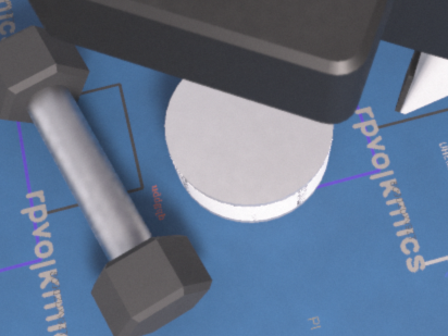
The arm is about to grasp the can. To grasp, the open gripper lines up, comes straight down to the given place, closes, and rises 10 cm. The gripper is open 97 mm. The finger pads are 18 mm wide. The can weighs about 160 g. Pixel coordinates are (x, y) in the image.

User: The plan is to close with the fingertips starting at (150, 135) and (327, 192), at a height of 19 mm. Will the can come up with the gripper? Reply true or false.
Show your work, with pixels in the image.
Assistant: Way in: clear.
The fingers overlap it by 16 mm from their tips.
Width at the pads: 82 mm
Once gripped, the pads press on it about 15° from head-on.
Weight: about 160 g
Center of mass: (250, 135), 17 mm horizontally from the middle of where it's gripped
The pads can hold that.
Answer: true
